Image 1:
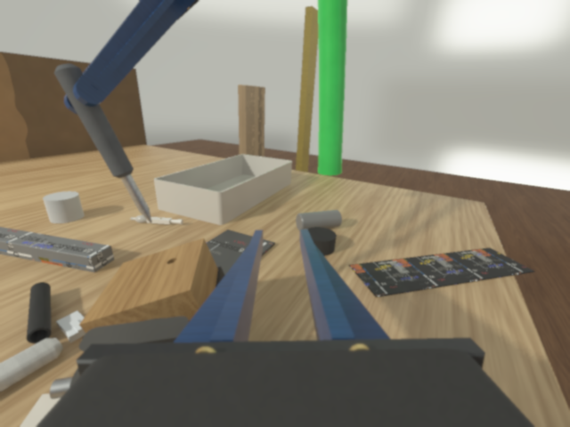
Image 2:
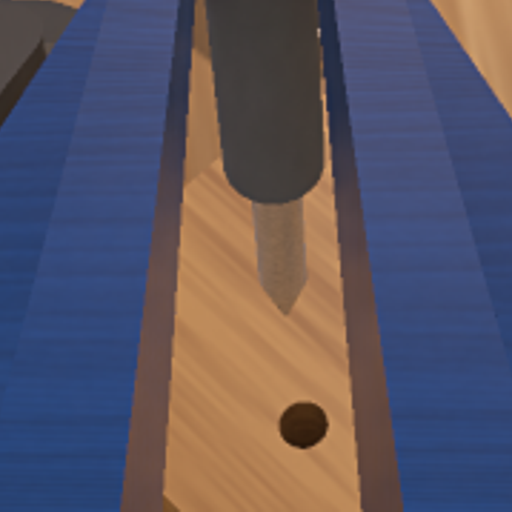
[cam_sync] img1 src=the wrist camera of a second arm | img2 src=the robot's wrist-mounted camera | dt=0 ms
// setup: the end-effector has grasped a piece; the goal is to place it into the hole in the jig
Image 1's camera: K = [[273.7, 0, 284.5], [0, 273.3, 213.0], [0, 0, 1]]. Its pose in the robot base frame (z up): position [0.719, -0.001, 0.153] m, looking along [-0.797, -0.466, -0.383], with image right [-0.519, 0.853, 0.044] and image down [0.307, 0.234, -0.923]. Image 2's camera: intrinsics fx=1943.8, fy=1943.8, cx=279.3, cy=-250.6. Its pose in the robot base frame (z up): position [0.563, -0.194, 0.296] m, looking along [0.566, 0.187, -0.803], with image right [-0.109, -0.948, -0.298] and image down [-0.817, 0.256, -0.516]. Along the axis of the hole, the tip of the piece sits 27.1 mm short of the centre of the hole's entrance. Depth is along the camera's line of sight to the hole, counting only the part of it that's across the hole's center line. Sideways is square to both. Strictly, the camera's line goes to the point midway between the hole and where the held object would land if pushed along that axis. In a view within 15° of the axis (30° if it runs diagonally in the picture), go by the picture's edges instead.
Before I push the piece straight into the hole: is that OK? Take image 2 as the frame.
Not yet. Tilt the piece's tail end 2° left, pivoting on its tip. Then slide it straight in.
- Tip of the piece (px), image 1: (151, 222)
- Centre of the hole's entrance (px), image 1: (171, 260)
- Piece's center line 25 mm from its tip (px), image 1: (129, 182)
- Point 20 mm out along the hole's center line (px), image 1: (157, 233)
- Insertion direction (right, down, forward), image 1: [0.26, 0.87, 0.41]
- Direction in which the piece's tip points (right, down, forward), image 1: [0.29, 0.88, 0.38]
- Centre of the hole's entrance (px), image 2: (303, 424)
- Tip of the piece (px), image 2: (285, 312)
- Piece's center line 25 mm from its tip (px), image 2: (276, 191)
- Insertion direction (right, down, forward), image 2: [0.08, 0.71, 0.70]
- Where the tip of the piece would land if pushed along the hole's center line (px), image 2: (303, 424)
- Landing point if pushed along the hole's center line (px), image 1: (171, 260)
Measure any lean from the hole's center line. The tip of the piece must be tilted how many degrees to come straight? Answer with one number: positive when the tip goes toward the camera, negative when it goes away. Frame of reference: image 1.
-2°
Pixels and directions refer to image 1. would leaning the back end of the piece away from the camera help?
no
